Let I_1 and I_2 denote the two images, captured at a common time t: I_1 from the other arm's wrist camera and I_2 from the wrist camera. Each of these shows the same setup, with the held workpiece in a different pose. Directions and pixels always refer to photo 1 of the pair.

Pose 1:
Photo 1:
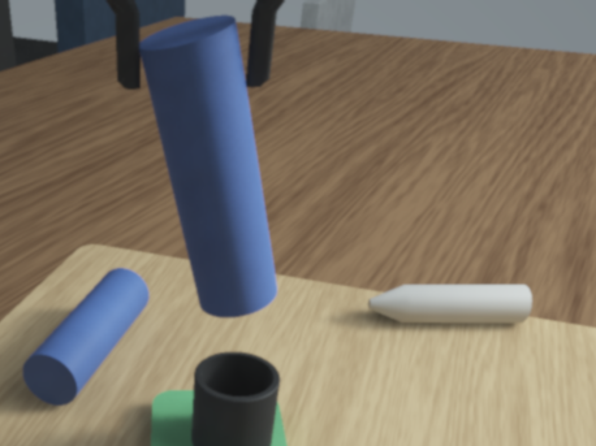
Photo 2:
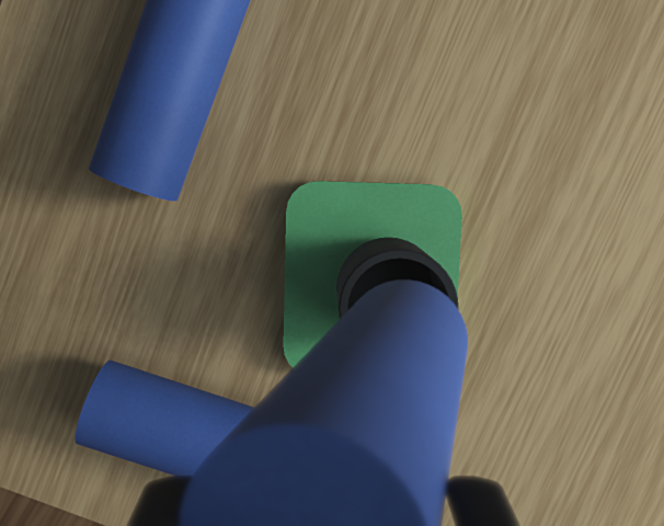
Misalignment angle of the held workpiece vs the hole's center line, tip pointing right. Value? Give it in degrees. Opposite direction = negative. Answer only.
13.4

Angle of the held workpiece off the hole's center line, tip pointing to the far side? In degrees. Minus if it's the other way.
3.0

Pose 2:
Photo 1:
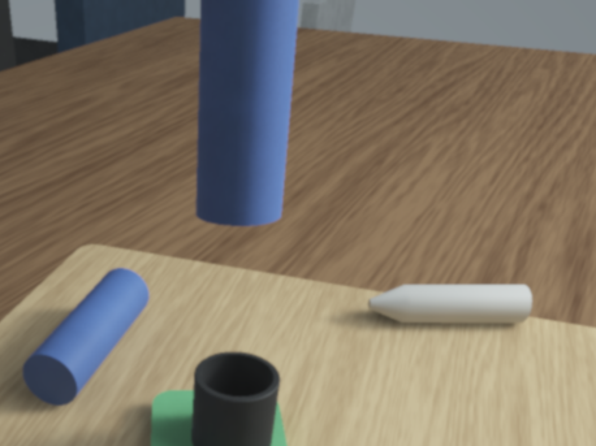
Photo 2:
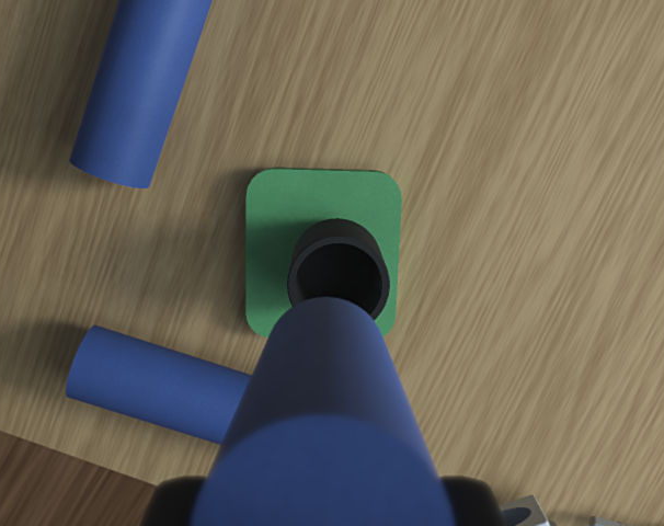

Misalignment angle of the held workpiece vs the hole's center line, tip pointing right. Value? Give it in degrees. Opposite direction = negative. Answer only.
1.5

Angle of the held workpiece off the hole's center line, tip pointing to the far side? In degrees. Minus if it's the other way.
-7.6

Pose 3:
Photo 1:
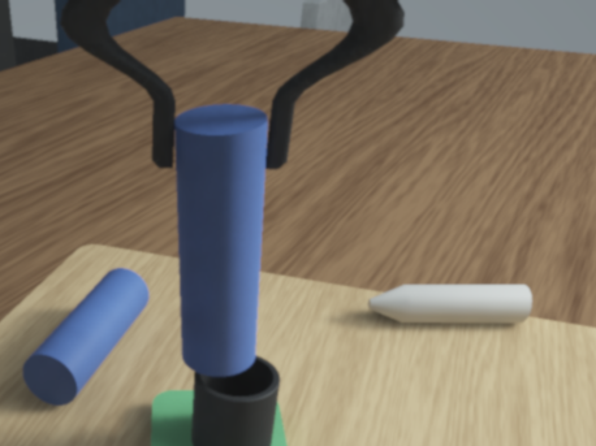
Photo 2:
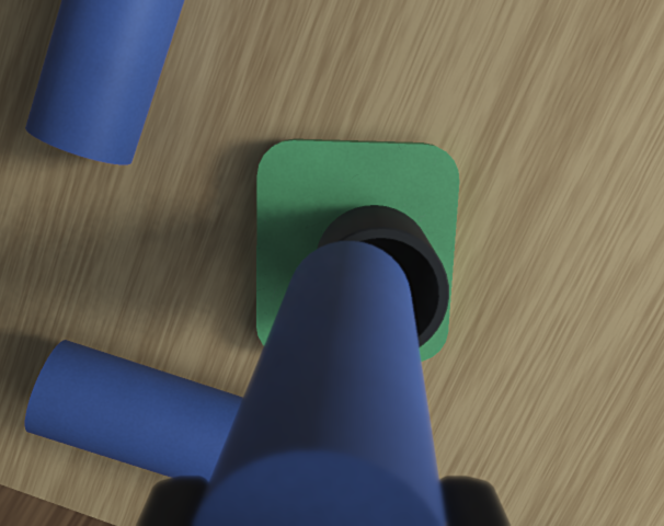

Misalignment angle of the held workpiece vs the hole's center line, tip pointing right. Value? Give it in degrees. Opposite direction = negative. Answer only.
2.7

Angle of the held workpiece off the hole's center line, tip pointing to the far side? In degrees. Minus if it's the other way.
2.3
